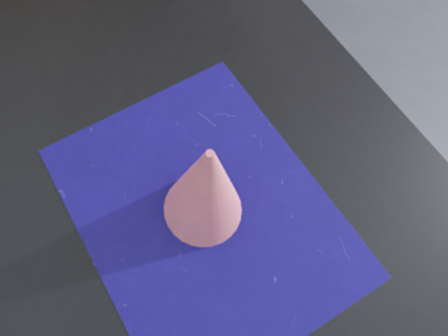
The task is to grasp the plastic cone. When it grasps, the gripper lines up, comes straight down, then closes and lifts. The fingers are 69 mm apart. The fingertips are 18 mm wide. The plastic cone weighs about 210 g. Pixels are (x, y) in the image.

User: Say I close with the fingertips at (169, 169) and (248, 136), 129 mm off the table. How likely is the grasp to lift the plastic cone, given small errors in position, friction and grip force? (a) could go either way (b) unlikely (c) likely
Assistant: a
